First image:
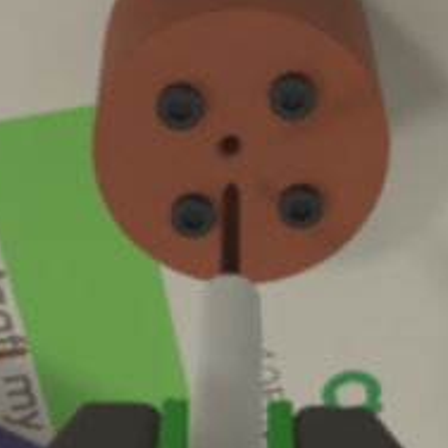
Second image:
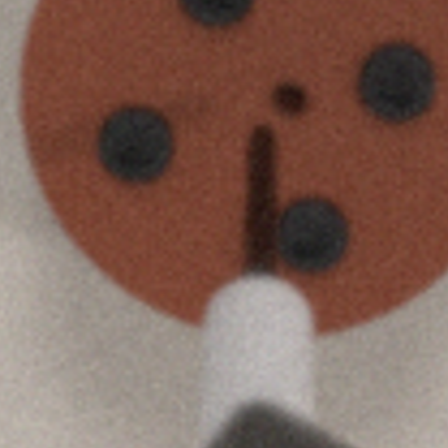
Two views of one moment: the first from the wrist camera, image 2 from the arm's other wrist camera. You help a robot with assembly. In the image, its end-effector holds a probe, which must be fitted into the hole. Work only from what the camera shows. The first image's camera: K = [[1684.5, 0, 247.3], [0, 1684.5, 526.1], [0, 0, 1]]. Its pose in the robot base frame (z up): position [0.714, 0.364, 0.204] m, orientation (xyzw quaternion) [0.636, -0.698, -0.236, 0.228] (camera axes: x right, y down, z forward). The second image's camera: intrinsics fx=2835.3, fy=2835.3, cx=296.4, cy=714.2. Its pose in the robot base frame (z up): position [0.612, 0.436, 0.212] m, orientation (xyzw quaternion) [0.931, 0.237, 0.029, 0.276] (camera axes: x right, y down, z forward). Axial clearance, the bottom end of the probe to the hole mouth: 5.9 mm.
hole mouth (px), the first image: (231, 147)
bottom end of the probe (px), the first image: (231, 182)
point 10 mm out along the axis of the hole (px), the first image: (232, 188)
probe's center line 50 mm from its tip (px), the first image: (227, 403)
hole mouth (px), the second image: (287, 104)
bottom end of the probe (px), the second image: (263, 123)
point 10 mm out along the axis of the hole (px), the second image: (275, 157)
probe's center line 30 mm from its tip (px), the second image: (258, 322)
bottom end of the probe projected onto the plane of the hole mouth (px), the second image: (270, 93)
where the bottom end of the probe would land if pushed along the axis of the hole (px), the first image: (230, 158)
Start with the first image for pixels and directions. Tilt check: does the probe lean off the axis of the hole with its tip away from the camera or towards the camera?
away
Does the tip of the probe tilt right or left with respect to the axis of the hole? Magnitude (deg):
right, 1 deg
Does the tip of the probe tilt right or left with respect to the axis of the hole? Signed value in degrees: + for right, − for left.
1
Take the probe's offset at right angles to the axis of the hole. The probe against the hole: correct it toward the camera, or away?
toward the camera
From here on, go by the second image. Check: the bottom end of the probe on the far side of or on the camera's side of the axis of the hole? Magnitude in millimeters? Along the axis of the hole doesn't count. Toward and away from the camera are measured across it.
camera's side, 0.5 mm
